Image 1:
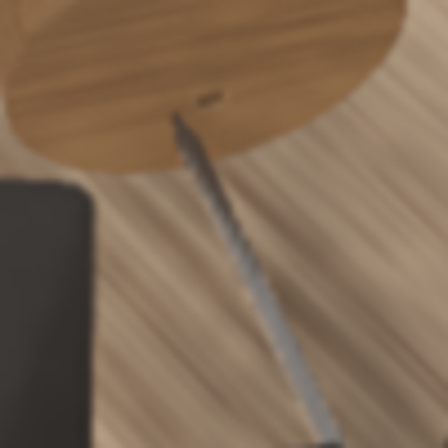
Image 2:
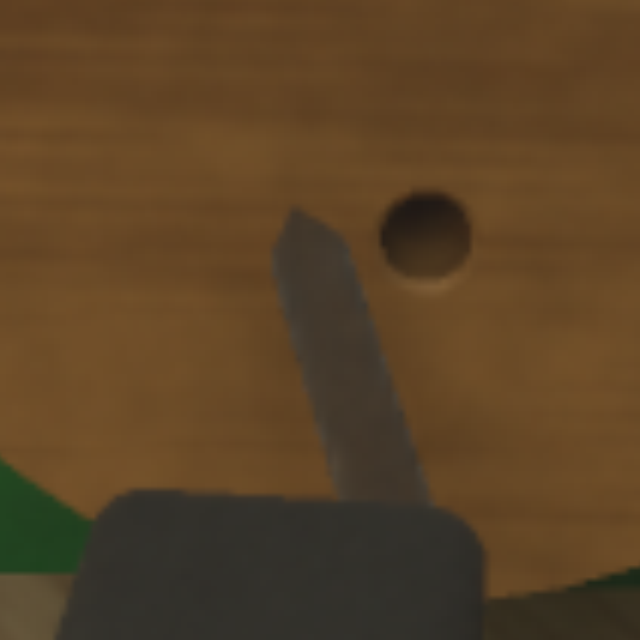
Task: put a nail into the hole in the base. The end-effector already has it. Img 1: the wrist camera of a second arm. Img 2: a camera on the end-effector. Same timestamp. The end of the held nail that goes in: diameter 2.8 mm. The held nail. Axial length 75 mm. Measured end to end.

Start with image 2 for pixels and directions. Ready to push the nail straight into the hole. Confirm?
Not yet. Swing the nail's back end 8 degrees to the left, pivoting on its tip. Shift the nail 4.6 mm to the right and 1.5 mm further from the camera. Then slide it straight in.
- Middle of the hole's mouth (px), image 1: (211, 101)
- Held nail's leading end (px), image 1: (173, 113)
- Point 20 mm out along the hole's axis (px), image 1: (260, 261)
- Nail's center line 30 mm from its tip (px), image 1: (287, 352)
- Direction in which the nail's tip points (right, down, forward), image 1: [-0.42, -0.70, 0.57]
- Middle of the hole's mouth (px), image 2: (426, 241)
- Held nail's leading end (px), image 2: (295, 212)
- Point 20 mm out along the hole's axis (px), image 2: (431, 487)
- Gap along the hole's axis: 1.2 mm
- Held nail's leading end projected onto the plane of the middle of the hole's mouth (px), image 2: (296, 199)
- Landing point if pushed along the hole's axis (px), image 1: (170, 103)

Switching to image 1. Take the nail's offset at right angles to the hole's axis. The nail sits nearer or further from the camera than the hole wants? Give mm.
Nearer, 2.3 mm.

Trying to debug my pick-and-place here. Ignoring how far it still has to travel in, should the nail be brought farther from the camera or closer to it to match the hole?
Farther
